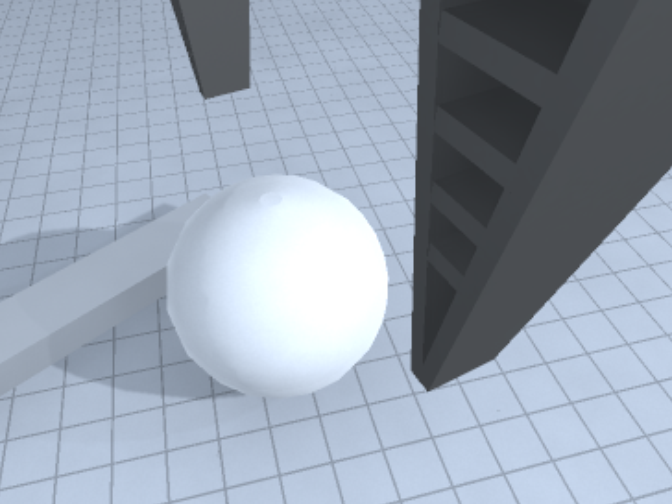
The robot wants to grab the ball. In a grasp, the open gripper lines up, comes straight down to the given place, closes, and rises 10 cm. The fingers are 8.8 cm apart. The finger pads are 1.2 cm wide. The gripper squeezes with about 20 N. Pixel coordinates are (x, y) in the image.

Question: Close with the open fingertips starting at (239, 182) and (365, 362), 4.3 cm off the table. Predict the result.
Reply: It's held firmly, and lifts cleanly.
